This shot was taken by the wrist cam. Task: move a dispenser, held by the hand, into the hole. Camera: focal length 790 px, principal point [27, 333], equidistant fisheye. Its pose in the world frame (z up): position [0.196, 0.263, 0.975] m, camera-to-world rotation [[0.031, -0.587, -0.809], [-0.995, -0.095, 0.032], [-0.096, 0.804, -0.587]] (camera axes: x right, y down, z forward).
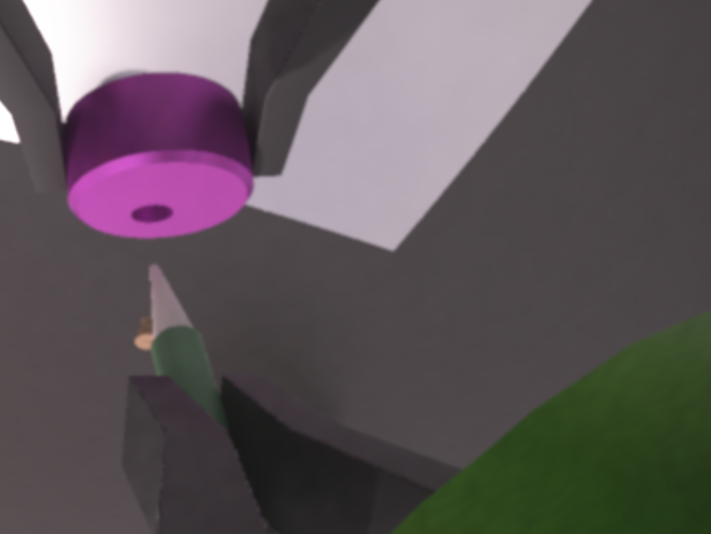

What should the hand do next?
Swing the dispenser's tail end 8° left and 23° away from the camera, pivoting on its leading end. Shift the dispenser 0.7 mm right and 15.5 mm away from the camera. Then push it straight in.
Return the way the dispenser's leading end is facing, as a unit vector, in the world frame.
[-0.08, 0.19, -0.98]
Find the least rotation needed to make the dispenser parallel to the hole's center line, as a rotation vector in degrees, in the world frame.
[-3, -23, -4]
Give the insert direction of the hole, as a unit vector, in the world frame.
[0.33, 0.13, -0.93]
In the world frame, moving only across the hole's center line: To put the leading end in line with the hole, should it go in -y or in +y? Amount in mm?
3.5 mm -y
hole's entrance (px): [152, 213]
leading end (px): [154, 267]
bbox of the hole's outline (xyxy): [130, 204, 173, 222]
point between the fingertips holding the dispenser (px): [191, 421]
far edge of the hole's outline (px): [153, 222]
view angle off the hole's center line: 65°
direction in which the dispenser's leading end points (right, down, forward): [-0.10, -0.76, 0.64]
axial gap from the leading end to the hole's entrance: 19.2 mm
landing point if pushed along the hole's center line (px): [145, 184]
